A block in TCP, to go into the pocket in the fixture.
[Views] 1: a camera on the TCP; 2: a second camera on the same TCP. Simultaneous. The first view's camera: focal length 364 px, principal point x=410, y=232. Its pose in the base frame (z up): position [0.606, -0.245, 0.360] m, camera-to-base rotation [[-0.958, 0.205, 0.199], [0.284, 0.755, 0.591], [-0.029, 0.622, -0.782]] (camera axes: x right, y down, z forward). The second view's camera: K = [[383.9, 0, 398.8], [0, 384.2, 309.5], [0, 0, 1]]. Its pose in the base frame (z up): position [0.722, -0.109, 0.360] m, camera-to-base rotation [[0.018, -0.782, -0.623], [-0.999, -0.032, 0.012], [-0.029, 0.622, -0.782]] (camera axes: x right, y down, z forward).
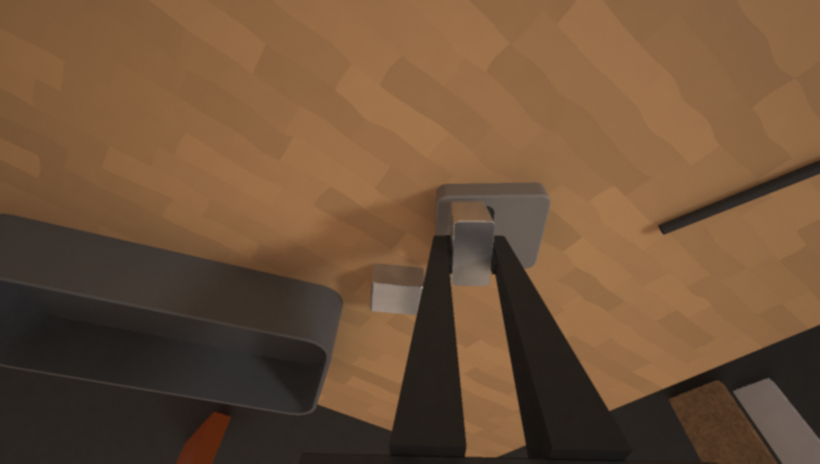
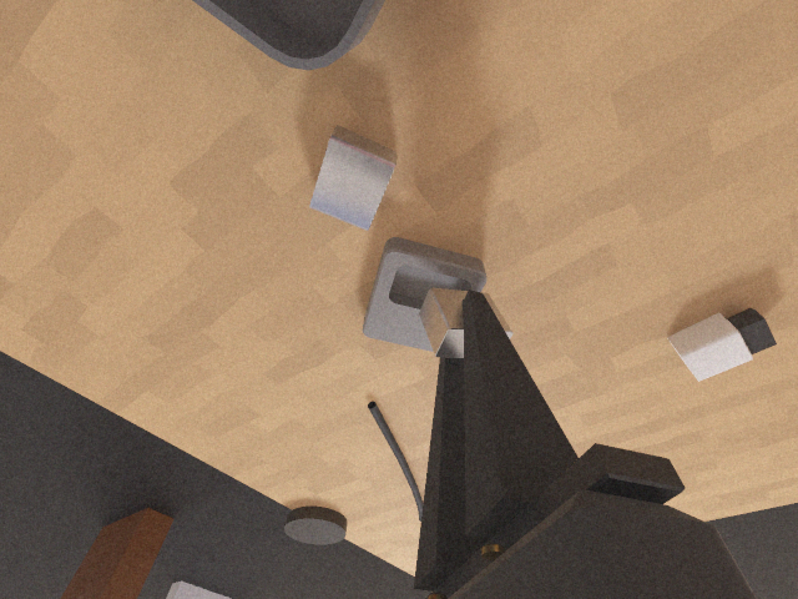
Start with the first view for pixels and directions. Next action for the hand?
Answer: Swing the block's rear end 3 deg left and 15 deg away from the camera, pivoting on its leading end. Move the block 10.8 mm away from the camera. Then slide it straight in.
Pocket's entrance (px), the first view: x=469, y=234
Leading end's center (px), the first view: x=466, y=231
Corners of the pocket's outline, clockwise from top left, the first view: x=449, y=206, x=495, y=205, x=488, y=260, x=447, y=260
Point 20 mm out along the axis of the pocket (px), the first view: x=473, y=260
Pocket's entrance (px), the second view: x=429, y=292
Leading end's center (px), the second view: x=454, y=304
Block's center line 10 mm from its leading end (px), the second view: x=461, y=319
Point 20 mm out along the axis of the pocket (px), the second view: x=431, y=318
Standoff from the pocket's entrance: 10.1 mm
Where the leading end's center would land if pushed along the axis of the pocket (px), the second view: x=452, y=291
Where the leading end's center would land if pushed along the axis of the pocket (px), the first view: x=464, y=219
